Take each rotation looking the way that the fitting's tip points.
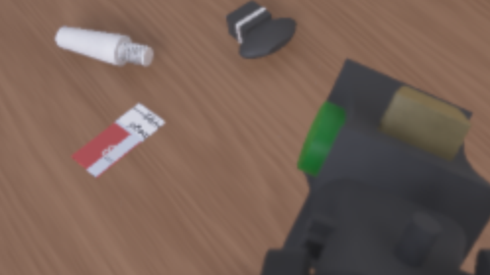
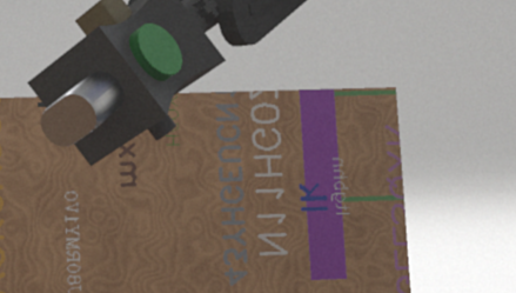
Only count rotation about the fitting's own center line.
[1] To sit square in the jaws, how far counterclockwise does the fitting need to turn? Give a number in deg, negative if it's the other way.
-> 25
